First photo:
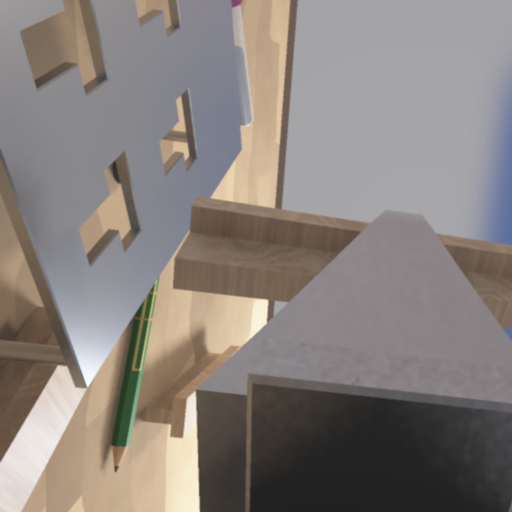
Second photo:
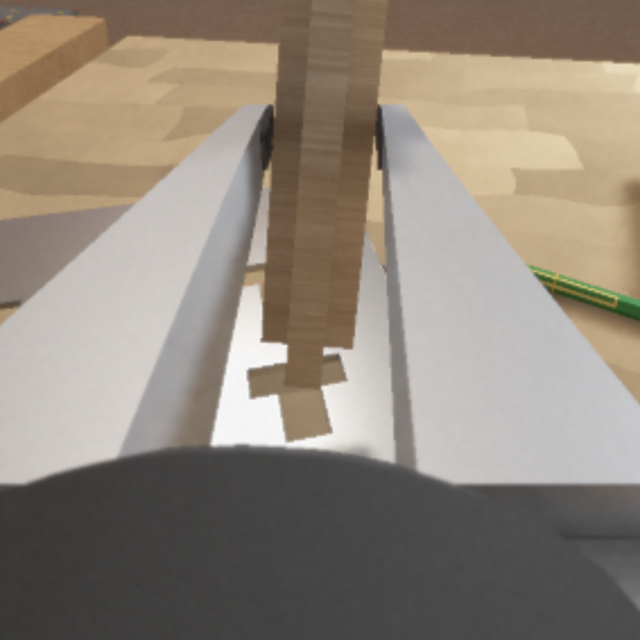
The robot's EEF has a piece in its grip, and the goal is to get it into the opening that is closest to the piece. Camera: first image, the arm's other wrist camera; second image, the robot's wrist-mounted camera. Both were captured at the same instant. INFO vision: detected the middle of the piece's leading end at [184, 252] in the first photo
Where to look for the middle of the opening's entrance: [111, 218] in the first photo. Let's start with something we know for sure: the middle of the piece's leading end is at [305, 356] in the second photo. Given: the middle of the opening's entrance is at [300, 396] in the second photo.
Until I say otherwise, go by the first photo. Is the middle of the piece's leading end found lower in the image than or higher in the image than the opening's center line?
Lower
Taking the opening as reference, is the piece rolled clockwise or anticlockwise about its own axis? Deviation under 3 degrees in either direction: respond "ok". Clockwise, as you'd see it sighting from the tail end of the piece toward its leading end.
Clockwise
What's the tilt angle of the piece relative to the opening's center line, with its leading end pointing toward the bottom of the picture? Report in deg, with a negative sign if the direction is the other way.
-1
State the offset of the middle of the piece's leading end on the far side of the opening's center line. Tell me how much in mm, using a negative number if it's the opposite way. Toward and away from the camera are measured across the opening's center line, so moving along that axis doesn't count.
-7.6
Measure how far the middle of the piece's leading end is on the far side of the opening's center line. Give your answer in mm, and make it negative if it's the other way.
-7.6
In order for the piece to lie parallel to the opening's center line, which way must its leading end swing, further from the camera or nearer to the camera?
Further
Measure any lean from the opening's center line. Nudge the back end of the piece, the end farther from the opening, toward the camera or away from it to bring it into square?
Toward the camera
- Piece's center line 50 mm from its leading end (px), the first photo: [372, 277]
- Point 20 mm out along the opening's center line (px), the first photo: [184, 227]
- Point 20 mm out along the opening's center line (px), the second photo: [298, 339]
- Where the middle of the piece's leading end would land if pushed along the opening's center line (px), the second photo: [308, 426]
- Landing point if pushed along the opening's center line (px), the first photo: [92, 241]
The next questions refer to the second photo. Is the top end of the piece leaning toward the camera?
No
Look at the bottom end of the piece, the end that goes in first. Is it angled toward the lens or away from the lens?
toward
